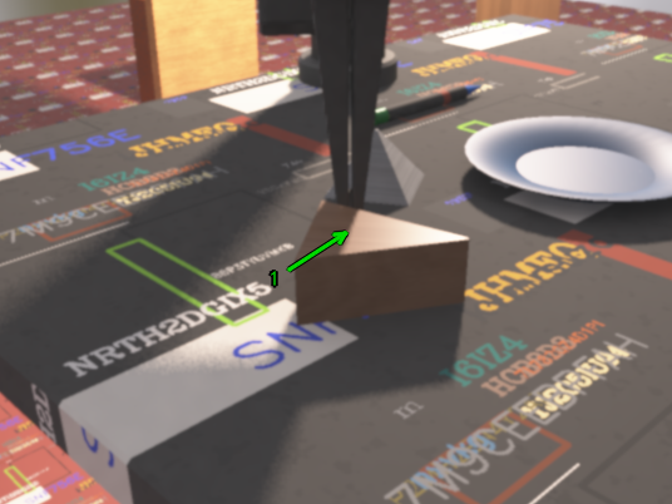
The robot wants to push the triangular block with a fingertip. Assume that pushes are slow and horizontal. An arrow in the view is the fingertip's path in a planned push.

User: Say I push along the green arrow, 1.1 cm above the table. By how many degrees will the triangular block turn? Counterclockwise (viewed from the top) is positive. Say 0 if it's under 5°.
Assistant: -18
